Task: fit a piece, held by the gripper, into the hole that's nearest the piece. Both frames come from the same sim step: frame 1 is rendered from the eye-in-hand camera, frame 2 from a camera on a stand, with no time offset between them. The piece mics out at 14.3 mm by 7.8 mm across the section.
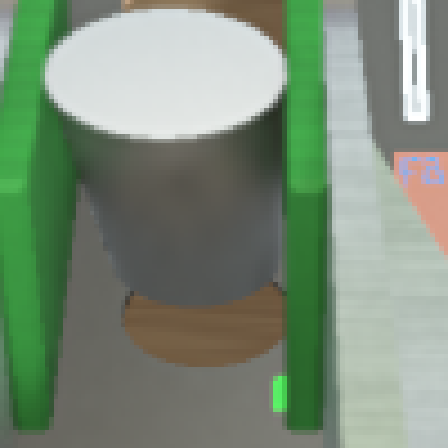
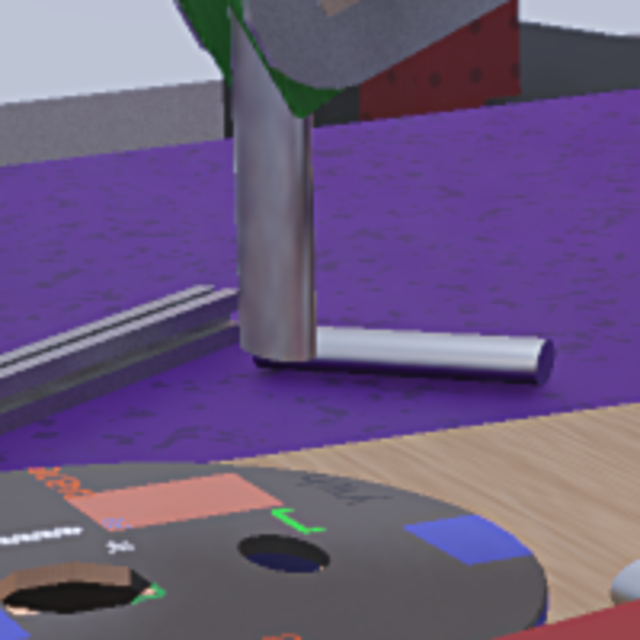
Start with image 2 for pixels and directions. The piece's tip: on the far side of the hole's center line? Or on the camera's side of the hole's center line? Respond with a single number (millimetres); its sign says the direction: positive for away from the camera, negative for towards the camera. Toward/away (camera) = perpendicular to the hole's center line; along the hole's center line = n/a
0
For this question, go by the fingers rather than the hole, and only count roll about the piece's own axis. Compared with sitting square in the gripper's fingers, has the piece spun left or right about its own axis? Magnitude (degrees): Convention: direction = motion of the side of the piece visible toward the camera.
0°
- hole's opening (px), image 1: (207, 314)
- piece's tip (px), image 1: (196, 258)
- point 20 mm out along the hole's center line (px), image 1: (200, 272)
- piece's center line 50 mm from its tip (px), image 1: (168, 86)
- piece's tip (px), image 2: (278, 348)
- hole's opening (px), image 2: (283, 553)
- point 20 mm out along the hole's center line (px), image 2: (279, 393)
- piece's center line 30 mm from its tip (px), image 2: (271, 100)
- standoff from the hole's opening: 26 mm
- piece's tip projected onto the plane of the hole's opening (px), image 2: (284, 553)
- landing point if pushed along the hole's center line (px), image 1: (205, 314)
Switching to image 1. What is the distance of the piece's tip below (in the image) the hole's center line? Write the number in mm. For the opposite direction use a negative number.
0
